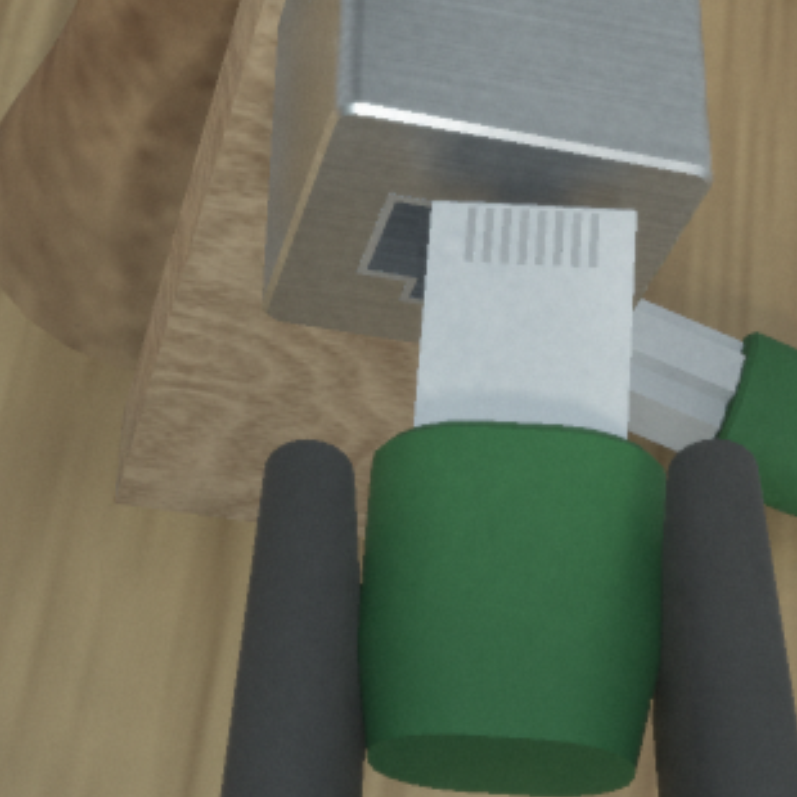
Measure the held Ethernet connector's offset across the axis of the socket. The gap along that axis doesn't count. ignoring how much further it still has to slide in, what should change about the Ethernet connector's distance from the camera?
make it farther
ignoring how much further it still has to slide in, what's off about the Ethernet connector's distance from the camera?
it's too close
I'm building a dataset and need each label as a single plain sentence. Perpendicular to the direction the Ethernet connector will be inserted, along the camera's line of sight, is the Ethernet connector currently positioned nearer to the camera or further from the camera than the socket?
It is positioned nearer to the camera.
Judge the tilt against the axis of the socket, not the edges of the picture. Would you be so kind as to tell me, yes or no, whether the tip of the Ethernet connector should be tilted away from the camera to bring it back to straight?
Yes
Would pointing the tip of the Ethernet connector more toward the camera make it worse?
Yes
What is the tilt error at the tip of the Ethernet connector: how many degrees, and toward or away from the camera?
7° toward the camera
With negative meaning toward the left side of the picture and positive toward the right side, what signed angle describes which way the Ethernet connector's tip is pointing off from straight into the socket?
+4°
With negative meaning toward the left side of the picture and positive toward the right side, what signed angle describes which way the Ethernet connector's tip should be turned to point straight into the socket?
-4°
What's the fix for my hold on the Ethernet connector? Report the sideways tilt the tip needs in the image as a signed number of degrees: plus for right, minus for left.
-4°
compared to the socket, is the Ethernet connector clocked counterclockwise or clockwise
counterclockwise
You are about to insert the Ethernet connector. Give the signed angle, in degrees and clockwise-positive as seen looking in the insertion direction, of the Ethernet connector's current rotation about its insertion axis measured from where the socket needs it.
-17°
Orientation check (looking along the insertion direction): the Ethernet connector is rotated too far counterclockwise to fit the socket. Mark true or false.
True
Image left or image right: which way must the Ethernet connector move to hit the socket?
Image left
